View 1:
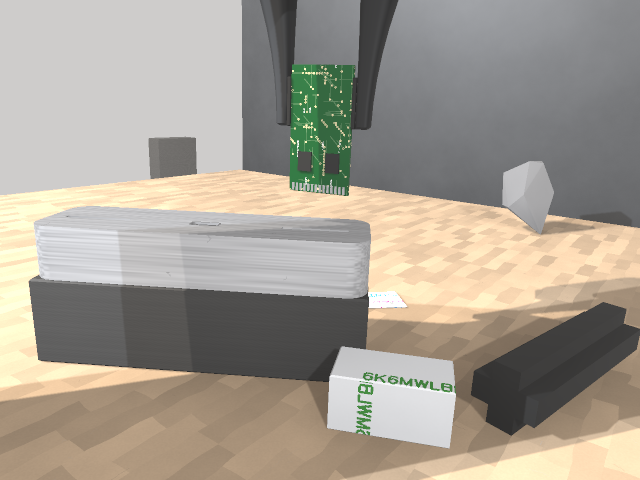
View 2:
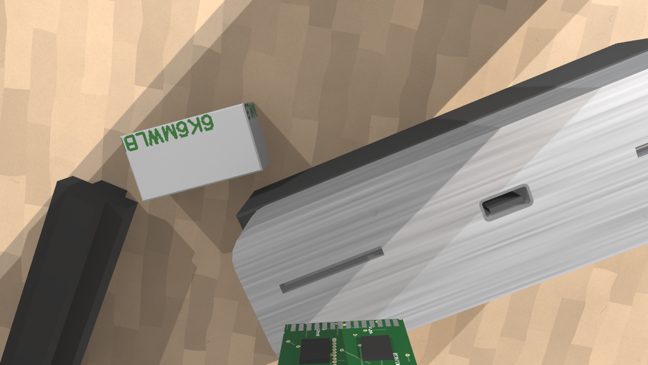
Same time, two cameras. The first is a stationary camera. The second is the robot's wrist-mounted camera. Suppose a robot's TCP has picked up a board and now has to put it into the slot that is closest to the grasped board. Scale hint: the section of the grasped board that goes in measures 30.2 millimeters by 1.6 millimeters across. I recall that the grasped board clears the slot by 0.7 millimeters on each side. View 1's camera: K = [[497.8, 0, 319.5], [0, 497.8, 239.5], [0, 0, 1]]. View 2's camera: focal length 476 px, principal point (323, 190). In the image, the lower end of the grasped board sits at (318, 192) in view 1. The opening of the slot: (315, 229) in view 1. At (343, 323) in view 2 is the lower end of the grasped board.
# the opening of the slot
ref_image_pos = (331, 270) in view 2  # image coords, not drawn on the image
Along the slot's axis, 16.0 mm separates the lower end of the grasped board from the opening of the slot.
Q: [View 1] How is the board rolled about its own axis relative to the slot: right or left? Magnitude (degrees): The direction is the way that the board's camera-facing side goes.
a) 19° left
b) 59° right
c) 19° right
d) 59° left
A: a
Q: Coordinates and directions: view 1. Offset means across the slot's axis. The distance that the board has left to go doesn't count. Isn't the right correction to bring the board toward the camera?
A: Yes
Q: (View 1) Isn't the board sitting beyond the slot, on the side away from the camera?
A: Yes
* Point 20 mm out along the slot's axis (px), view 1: (316, 187)
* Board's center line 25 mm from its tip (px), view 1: (320, 139)
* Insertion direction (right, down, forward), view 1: [-0.04, 0.96, 0.26]
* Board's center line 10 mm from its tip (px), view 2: (345, 344)
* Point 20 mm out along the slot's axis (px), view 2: (331, 299)
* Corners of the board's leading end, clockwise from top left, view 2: (285, 324), (402, 318), (402, 323), (286, 329)
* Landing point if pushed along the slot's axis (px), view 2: (342, 297)
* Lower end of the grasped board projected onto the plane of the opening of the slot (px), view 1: (317, 225)
